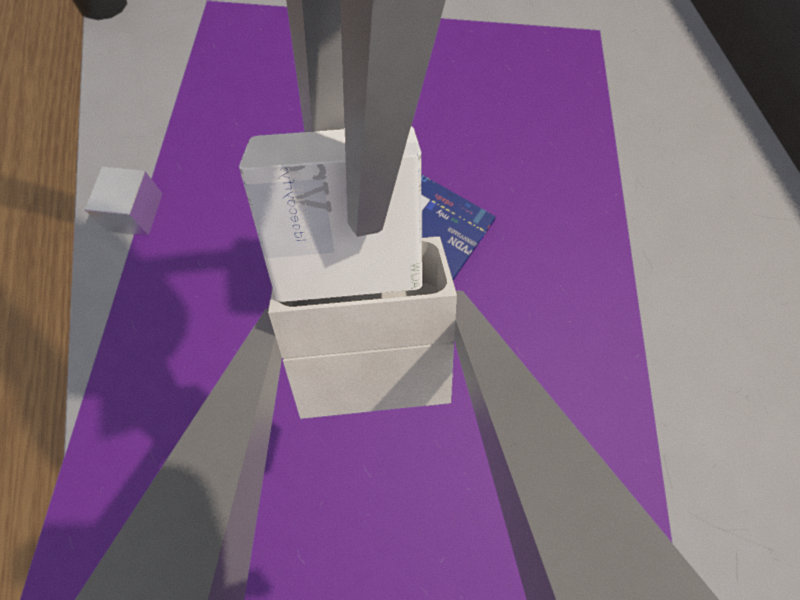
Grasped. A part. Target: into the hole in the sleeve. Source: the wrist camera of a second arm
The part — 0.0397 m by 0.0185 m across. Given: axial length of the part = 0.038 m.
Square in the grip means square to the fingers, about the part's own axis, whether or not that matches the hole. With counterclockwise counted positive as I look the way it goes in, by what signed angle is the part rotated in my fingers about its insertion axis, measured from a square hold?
-21°
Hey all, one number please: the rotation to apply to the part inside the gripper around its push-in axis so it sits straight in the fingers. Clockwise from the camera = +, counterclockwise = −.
-21°
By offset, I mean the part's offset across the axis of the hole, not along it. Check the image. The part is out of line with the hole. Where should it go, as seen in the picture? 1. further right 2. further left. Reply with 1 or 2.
1
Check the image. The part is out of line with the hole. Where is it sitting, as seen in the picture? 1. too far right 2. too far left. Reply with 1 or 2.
2
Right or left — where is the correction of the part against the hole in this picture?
Right
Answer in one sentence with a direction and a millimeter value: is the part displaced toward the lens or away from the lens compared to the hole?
It is displaced 1.4 mm toward the lens.
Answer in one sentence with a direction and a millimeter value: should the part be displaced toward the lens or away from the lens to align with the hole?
It should be displaced 1.4 mm away from the lens.
